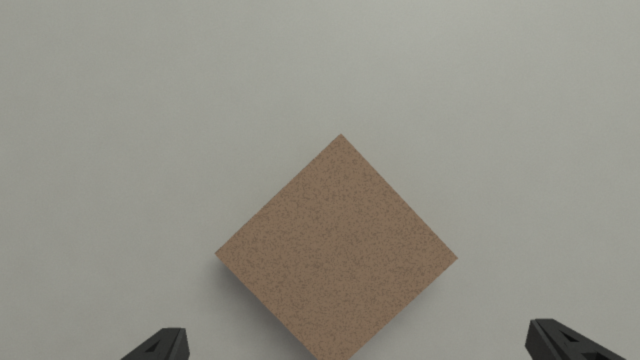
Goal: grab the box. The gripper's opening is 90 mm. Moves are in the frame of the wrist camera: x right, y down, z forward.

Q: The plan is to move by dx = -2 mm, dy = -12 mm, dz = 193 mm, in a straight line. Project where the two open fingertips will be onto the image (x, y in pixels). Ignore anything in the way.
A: (268, 222) and (395, 220)

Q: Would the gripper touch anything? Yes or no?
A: Yes

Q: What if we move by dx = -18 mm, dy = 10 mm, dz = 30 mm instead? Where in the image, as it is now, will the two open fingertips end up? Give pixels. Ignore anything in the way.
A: (160, 337) and (429, 330)

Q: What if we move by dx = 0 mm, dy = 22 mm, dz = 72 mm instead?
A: (238, 329) and (447, 324)

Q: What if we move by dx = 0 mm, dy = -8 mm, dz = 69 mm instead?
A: (237, 260) and (449, 256)

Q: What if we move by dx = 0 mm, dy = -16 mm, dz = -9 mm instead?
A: (177, 287) and (544, 279)

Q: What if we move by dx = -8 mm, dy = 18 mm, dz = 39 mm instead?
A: (197, 350) and (452, 344)

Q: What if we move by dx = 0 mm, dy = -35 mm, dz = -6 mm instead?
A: (181, 211) and (537, 203)

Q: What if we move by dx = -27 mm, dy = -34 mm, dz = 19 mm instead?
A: (119, 208) and (410, 202)
